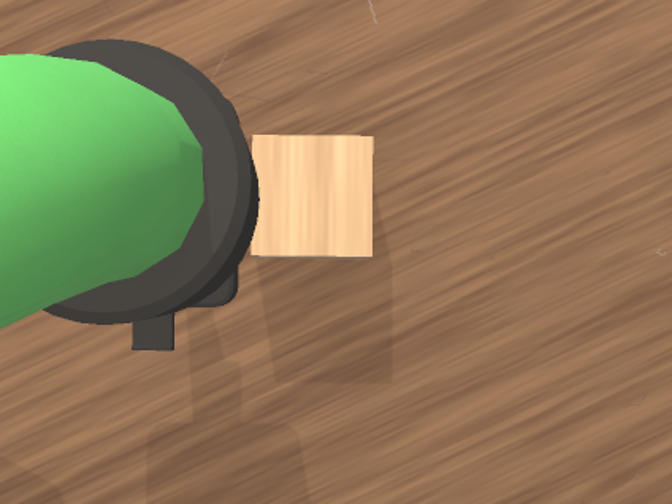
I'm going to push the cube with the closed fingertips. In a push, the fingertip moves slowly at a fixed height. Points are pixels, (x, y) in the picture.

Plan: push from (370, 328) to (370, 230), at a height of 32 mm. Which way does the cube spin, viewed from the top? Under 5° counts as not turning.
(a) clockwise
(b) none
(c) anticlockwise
c
